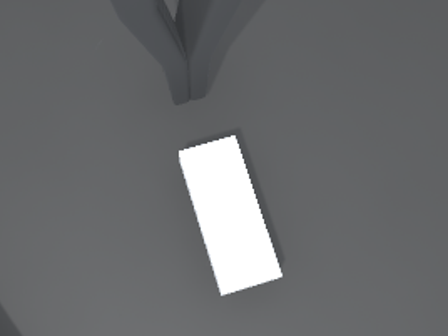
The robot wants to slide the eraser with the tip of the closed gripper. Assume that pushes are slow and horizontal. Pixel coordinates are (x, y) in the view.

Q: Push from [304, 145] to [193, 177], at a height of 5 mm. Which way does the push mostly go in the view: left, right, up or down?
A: left

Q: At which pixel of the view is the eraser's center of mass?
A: [228, 215]

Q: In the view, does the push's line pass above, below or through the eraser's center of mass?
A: Above it

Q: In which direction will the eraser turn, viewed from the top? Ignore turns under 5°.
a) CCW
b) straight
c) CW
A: a
